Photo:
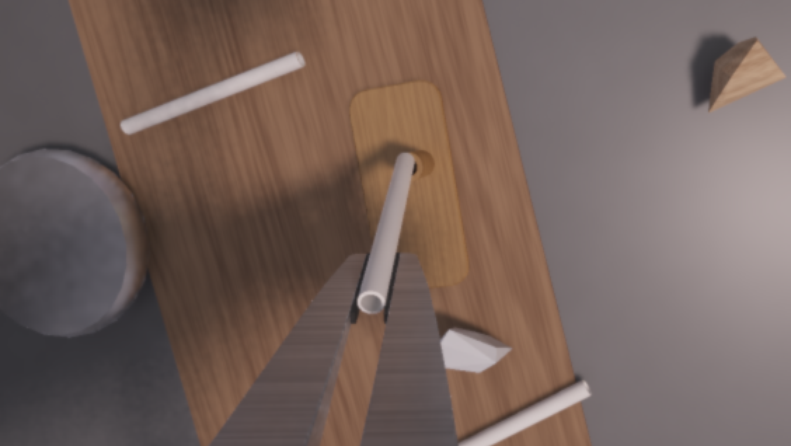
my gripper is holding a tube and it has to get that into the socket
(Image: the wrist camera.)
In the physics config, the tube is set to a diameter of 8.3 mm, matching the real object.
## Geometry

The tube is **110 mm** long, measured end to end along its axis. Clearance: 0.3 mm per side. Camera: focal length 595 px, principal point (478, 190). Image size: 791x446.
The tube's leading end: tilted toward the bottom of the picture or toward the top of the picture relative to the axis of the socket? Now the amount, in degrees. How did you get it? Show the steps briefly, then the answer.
Leading end at (405, 160)
50 mm back along its center line: (393, 210)
If it were straight, that would be at (368, 169)
The difference has a component of 46.0 px toward the bottom of the picture
At about 2.59 px/mm, that's 46.0 / 2.59 = 17.8 mm
Its tail end leans asin(17.8 / 50) = 21° that way, so its leading end points toward the top of the picture
=> Up, 21 deg
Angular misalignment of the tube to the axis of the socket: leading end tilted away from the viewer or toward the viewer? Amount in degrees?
Away, 5 deg
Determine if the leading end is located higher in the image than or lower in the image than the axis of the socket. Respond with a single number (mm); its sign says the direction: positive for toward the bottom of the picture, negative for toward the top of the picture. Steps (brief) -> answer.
Leading end at (405, 160), socket at (408, 167)
Gap along the axis ≈ 4.4 mm
Pushed straight in, it lands at (408, 160)
Its miss has a component of 6.7 px toward the top of the picture
Scale that way ≈ 2.12 px/mm
Offset = 6.7 / 2.12 = 3.2 mm
=> -3.2
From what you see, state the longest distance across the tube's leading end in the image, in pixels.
18 px
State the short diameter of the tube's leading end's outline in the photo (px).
16 px
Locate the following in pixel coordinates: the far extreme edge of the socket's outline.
(399, 169)
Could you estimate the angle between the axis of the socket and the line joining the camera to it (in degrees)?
17 deg
